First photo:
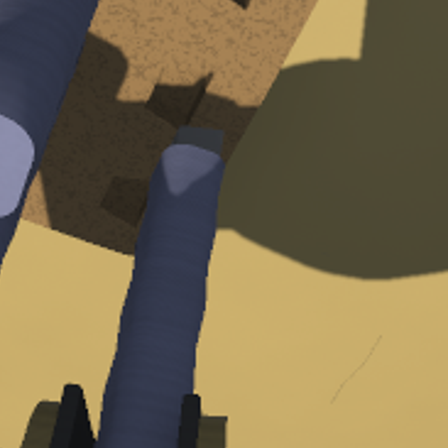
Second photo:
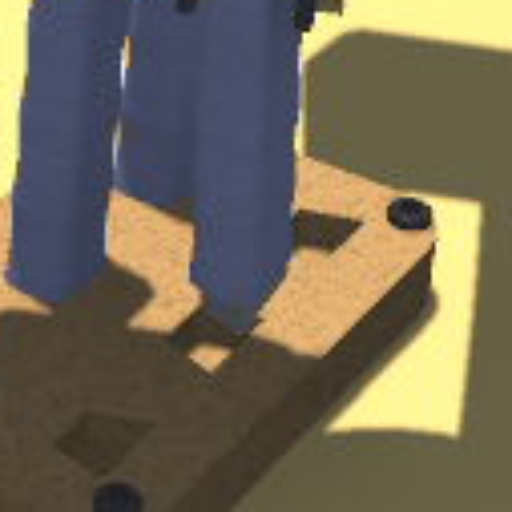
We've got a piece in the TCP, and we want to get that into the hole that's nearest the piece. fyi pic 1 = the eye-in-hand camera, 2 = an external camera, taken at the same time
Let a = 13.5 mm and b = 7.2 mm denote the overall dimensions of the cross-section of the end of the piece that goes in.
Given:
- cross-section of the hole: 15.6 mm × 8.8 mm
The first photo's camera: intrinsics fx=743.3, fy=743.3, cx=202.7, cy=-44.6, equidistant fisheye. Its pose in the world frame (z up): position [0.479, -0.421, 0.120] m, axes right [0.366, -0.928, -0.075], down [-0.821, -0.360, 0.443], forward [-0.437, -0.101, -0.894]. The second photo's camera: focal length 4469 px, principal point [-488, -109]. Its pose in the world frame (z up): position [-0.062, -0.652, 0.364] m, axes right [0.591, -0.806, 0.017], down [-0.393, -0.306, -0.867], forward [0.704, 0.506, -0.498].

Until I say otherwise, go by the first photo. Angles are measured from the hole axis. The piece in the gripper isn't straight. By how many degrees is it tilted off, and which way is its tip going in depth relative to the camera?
8.8°, tip toward the camera
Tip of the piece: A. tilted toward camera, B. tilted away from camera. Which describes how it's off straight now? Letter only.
A
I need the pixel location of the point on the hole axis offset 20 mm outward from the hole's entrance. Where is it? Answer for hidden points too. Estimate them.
[163, 170]
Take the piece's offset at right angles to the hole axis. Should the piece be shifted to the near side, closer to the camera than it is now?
Yes
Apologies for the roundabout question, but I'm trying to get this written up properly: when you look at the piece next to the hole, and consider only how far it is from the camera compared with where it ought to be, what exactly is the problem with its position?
It's too far from the camera
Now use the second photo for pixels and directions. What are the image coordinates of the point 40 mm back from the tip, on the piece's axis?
[249, 69]
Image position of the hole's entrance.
[210, 332]
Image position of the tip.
[239, 299]
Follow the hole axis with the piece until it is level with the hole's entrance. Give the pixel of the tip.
[233, 353]
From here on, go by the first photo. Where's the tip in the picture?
[191, 145]
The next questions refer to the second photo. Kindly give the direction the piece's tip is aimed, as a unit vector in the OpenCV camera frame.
[0.07, 0.79, 0.61]
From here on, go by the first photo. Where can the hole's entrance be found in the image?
[176, 96]
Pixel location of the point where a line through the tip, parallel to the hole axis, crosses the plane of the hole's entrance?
[195, 114]
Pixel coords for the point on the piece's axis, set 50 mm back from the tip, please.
[143, 413]
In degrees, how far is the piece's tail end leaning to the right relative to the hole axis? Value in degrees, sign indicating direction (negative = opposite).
-1.6
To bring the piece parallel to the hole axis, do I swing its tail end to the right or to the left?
Right
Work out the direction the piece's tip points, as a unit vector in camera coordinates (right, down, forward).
[0.12, -0.57, 0.81]
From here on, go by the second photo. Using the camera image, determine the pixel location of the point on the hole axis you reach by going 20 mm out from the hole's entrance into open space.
[224, 209]
